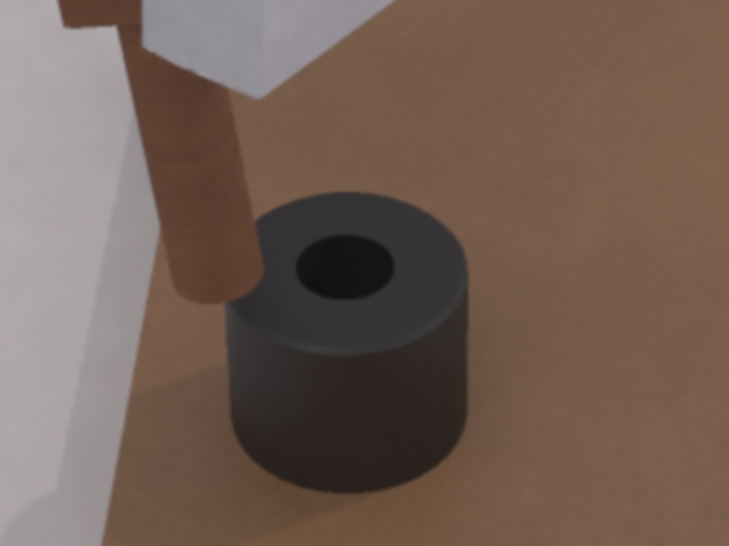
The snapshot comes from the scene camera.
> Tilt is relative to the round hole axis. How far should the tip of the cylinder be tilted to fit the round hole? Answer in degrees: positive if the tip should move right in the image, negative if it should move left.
-6°
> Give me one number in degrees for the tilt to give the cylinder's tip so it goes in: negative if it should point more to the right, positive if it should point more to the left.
+6°
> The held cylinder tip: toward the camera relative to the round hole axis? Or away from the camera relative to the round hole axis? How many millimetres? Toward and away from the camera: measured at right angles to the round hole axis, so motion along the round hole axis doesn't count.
toward, 3.5 mm
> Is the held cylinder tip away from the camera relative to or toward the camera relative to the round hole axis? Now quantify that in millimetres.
toward, 3.5 mm
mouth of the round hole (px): (344, 267)
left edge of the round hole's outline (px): (295, 269)
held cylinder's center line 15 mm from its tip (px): (180, 96)
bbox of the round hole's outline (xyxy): [295, 234, 394, 300]
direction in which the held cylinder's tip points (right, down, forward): [0.18, 0.77, 0.61]
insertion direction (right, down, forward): [0.07, 0.76, 0.65]
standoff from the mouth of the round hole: 3.0 mm
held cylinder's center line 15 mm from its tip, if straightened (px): (207, 98)
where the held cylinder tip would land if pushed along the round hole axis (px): (219, 307)
